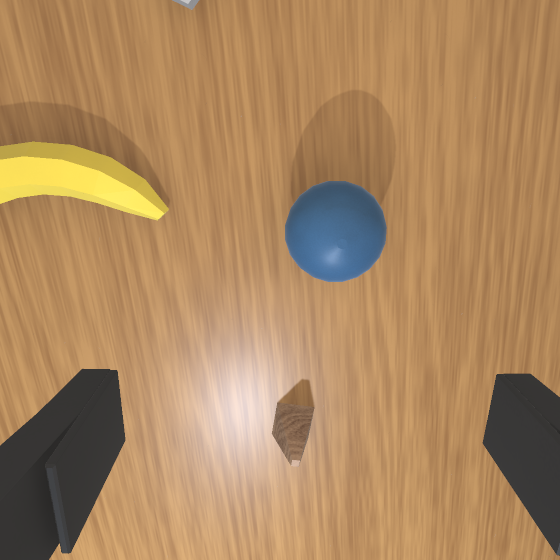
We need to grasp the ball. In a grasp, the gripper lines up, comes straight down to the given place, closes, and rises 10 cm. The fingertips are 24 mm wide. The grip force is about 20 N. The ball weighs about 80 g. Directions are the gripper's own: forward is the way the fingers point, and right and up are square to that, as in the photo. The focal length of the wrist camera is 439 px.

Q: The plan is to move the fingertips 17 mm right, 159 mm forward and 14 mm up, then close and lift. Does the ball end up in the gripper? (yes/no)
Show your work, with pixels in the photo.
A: Open fingertips: (232, 234) and (401, 237)
Their height above the table: 38 mm
Way in: clear.
The fingers overlap it by 25 mm from their tips.
Width at the pads: 60 mm
Once gripped, the pads press on it about 10° from head-on.
Weight: about 80 g
Center of mass: (335, 231), 1 mm horizontally from the middle of where it's gripped
The pads can hold that.
Answer: yes

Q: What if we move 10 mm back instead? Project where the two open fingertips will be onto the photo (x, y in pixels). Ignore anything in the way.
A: (110, 429) and (505, 432)

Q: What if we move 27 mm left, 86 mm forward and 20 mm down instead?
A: (129, 334) and (346, 337)

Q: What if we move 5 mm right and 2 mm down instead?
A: (142, 412) and (505, 416)

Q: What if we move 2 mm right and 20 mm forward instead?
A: (148, 368) and (466, 372)

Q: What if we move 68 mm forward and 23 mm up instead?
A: (171, 260) and (422, 263)

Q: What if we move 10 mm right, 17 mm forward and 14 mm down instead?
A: (174, 411) and (488, 414)

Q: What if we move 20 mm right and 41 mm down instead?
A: (199, 517) and (529, 518)

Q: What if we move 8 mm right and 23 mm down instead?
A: (156, 471) and (501, 473)
